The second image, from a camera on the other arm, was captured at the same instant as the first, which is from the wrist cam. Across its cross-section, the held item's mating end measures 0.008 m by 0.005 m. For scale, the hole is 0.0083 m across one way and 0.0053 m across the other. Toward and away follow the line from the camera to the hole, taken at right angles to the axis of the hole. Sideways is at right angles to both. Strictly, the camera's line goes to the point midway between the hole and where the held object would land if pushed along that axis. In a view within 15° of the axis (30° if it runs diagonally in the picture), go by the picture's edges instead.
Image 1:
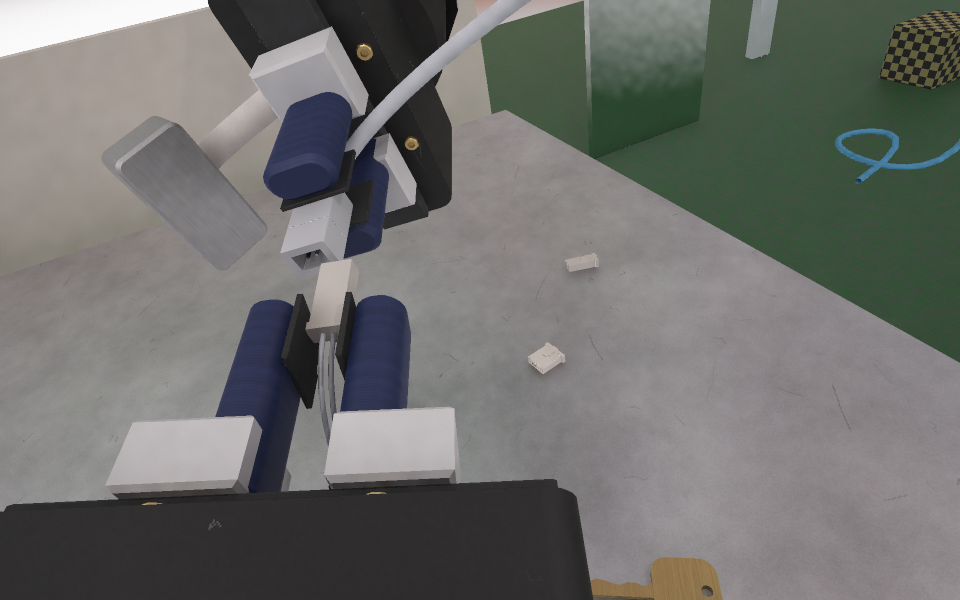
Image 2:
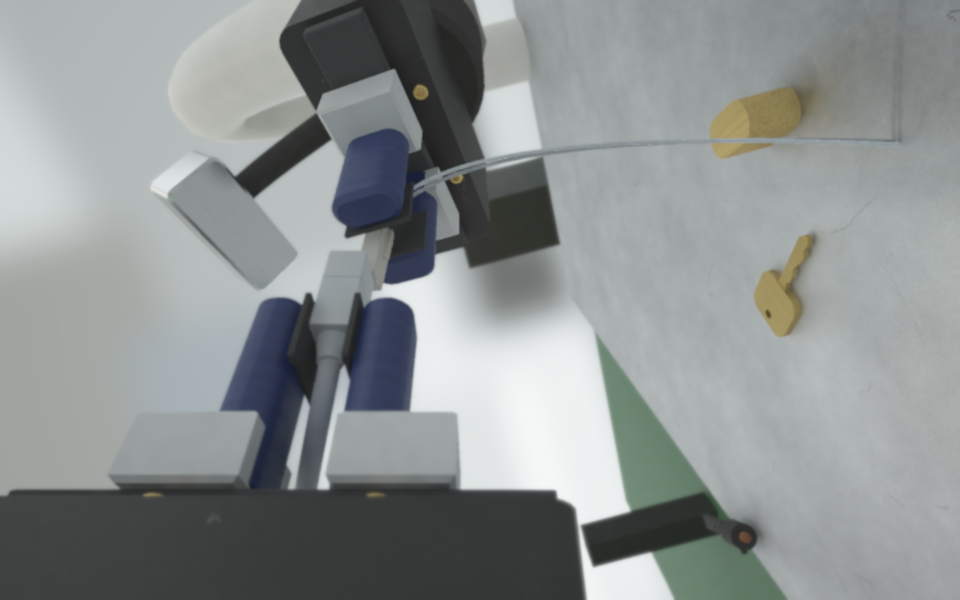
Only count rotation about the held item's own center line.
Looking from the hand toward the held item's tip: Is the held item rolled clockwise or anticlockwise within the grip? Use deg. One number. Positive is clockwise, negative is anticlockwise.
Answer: -10
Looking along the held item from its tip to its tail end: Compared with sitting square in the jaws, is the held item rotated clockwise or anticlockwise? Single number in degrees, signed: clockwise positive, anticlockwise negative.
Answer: 10
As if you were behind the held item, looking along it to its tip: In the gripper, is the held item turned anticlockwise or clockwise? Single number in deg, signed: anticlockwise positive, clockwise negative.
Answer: 10
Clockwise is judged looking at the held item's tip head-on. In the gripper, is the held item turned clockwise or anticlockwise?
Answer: clockwise
